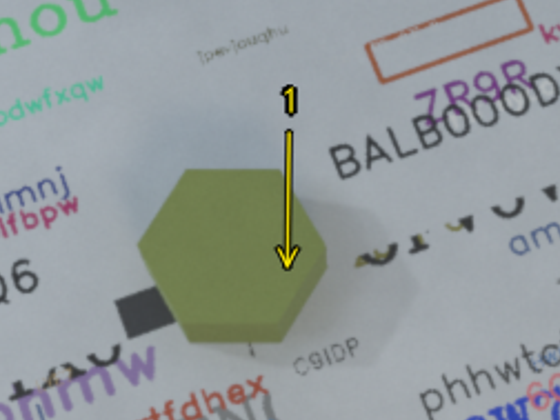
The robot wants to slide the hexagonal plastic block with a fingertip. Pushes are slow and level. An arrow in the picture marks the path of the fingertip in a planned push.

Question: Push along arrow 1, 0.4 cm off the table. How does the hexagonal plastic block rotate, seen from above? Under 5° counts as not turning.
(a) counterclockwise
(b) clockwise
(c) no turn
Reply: b
